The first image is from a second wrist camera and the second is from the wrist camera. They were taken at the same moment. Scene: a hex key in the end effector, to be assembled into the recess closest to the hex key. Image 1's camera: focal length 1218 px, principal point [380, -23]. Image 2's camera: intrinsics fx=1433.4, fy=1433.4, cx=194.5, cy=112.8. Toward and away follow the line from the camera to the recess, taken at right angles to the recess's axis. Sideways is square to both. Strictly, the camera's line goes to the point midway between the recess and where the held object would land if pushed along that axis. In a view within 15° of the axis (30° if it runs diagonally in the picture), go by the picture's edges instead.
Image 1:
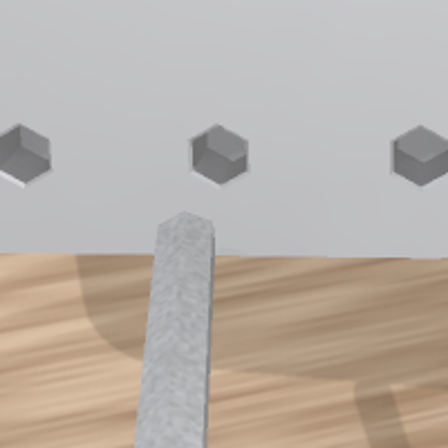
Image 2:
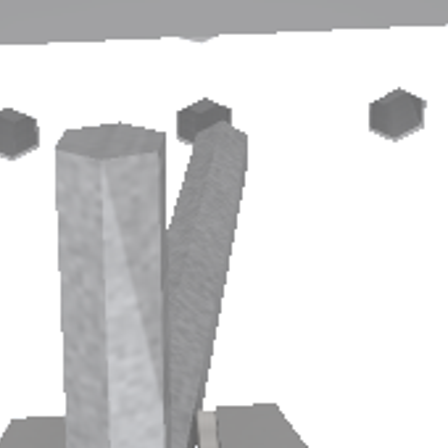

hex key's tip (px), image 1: [186, 233]
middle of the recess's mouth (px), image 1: [218, 157]
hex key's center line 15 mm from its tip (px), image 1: [178, 348]
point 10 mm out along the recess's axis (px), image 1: [197, 194]
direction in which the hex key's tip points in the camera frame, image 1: [-0.09, -0.47, 0.88]
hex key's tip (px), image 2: [223, 147]
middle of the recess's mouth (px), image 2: [204, 125]
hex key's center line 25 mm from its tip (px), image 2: [199, 244]
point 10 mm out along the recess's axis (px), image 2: [211, 179]
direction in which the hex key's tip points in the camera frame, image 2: [0.10, -0.30, 0.95]
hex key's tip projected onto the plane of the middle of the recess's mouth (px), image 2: [215, 93]
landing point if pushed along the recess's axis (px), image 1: [208, 192]
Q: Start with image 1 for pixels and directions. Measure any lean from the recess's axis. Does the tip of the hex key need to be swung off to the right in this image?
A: Yes.
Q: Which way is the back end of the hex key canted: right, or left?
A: It's canted right.
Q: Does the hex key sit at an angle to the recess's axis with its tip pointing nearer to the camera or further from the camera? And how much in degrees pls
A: 9 degrees nearer
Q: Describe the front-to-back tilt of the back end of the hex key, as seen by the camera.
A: Leaning away from the camera
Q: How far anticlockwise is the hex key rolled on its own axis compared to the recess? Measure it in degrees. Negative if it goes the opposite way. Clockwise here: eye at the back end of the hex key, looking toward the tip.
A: 0
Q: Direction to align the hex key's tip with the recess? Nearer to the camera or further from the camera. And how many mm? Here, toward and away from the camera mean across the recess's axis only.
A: 4 mm nearer
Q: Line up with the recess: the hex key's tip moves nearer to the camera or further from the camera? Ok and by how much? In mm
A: 4 mm nearer
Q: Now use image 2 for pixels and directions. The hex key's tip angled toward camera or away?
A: away
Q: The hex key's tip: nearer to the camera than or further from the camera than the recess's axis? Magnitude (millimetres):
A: 4 mm nearer
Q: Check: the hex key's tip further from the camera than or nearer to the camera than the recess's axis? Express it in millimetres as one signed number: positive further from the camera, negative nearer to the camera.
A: -4
